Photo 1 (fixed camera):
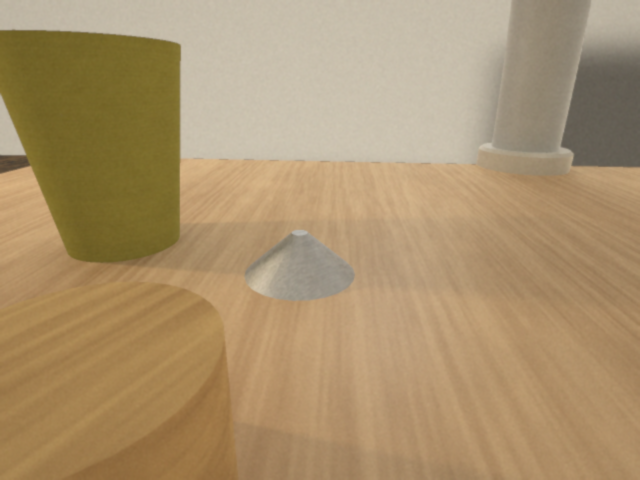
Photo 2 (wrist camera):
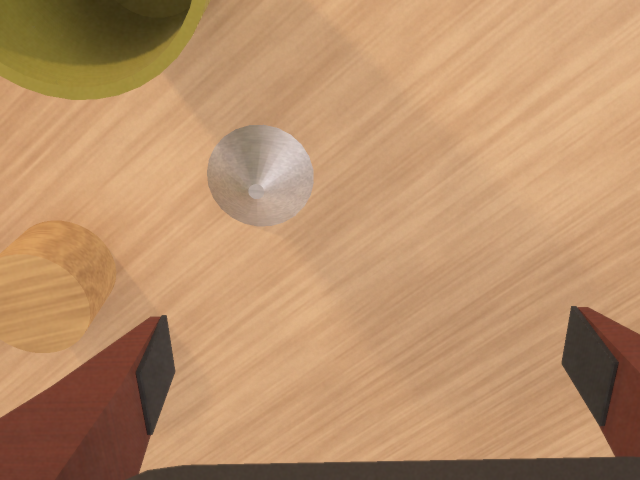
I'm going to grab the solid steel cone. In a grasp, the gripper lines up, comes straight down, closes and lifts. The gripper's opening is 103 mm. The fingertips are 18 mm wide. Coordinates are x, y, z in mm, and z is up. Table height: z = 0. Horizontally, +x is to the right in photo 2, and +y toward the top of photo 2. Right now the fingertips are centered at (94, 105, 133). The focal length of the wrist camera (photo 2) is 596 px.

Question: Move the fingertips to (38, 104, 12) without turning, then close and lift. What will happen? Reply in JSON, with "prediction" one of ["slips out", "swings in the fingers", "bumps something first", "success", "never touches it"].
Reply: {"prediction": "slips out"}

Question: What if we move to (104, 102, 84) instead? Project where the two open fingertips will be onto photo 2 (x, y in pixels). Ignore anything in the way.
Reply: (233, 268) and (538, 261)

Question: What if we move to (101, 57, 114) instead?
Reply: (219, 435) and (537, 429)

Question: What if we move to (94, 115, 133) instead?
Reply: (167, 311) and (572, 302)

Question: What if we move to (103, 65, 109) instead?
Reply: (226, 406) and (543, 400)

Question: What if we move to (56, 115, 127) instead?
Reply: (25, 300) and (416, 292)

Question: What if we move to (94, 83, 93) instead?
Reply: (205, 331) and (509, 324)
